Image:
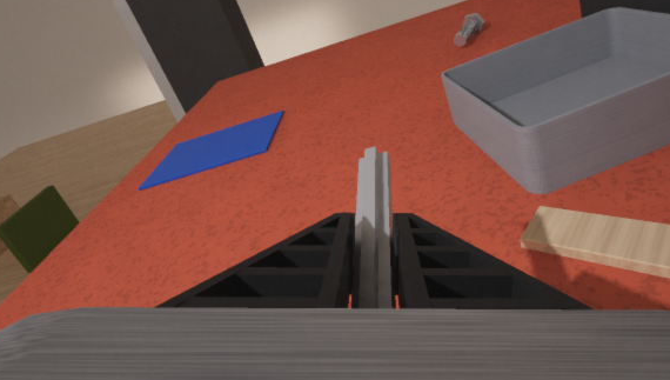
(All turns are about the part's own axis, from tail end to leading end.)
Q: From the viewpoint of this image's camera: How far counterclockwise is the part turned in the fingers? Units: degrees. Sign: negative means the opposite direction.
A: +18.3
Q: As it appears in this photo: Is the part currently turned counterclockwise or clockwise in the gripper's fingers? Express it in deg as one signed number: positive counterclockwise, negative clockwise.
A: +18.3
